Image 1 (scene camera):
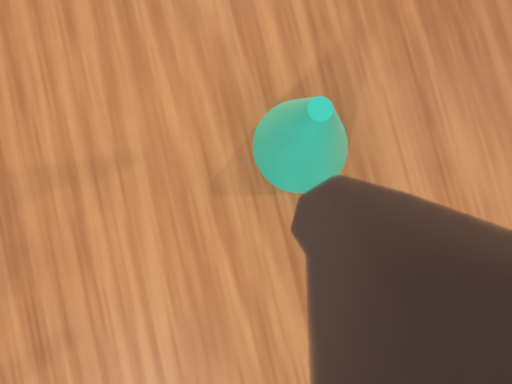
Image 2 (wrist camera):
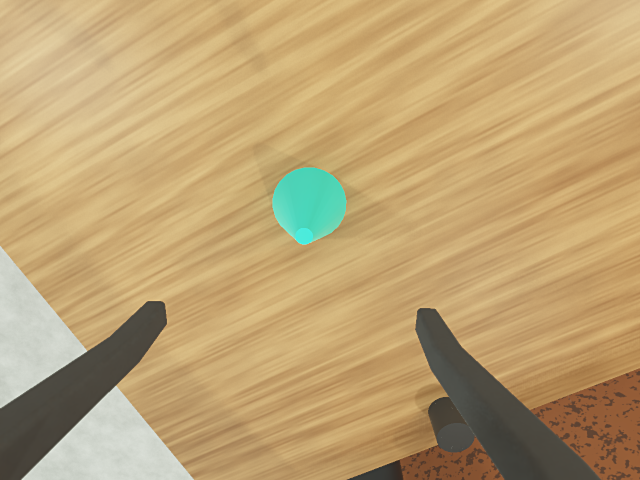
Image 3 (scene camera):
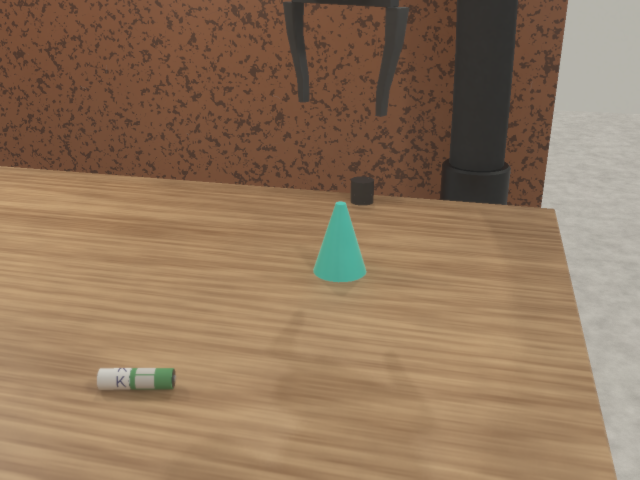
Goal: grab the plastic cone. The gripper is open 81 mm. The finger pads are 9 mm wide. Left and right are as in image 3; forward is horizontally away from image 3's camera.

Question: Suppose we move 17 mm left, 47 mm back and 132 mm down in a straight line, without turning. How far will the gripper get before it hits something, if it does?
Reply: All the way
